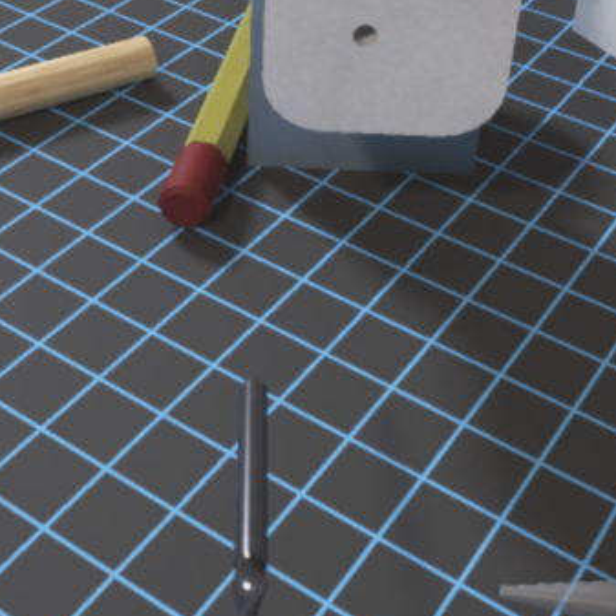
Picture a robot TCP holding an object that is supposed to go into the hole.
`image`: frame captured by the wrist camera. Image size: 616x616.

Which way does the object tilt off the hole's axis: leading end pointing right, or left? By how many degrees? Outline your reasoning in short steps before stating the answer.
Leading end at (253, 388)
20 mm back along its center line: (251, 526)
If it were straight, that would be at (243, 547)
The difference has a component of 8.9 px right
At about 10.77 px/mm, that's 8.9 / 10.77 = 0.8 mm
Its back end leans asin(0.8 / 20) = 2° that way, so its leading end points left
=> left, 2°
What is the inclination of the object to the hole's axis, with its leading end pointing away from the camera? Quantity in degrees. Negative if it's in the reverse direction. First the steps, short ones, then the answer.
If it were straight, the object would be seen about 46° from end-on
It's seen about 38° from end-on
Its back end leans 46 - 38 = 8° closer to the camera, so its leading end points farther from the camera
=> 8
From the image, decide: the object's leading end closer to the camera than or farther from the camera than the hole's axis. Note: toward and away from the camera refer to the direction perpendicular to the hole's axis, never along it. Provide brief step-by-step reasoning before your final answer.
Leading end at (253, 388), hole at (365, 36)
Gap along the axis ≈ 53.8 mm
Pushed straight in, it lands at (270, 110)
Its miss has a component of 75.2 px farther from the camera
Scale that way ≈ 6.07 px/mm
Offset = 75.2 / 6.07 = 12.4 mm
=> farther
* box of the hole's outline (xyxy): [352, 25, 377, 46]
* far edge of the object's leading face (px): (253, 400)
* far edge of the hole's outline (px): (365, 46)
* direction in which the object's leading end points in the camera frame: [-0.04, -0.44, 0.90]
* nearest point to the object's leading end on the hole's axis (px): (380, 303)
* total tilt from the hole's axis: 8°
